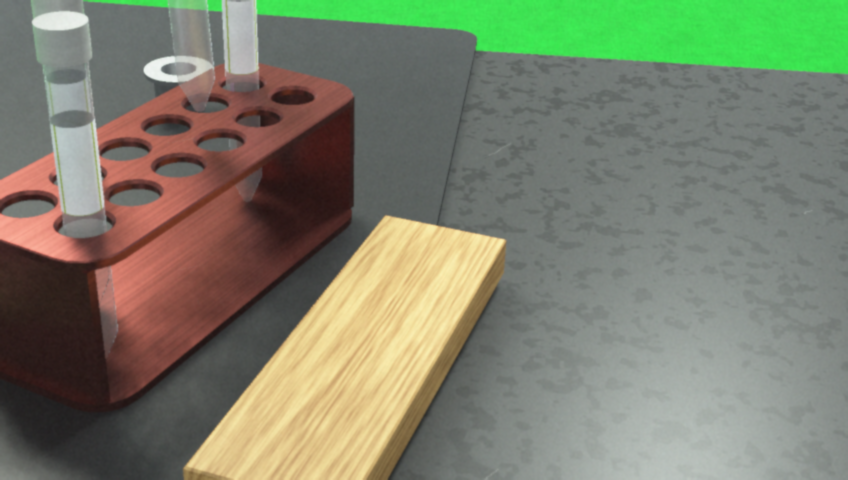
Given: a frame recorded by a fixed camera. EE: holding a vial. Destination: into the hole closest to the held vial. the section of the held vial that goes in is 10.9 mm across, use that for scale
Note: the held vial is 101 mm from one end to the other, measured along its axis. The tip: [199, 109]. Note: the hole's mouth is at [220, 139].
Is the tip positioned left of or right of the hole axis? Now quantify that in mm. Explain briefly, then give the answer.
Tip at [199, 109], hole at [220, 139]
Gap along the axis ≈ 9.9 mm
Pushed straight in, it lands at [201, 139]
Its miss has a component of 18.5 px left
Scale that way ≈ 3.33 px/mm
Offset = 18.5 / 3.33 = 5.6 mm
Final answer: Left, 5.6 mm
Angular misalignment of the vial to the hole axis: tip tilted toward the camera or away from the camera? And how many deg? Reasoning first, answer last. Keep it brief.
Tip at [199, 109]
30 mm back along its center line: [189, 16]
If it were straight, that would be at [193, 13]
The difference has a component of 1.7 px toward the camera
At about 1.18 px/mm, that's 1.7 / 1.18 = 1.4 mm
Its top leans asin(1.4 / 30) = 3° that way, so its tip points away from the camera
Final answer: Away, 3°
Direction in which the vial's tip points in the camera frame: [0.00, 0.84, 0.55]
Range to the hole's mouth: 37.2 cm
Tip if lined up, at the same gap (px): [218, 109]
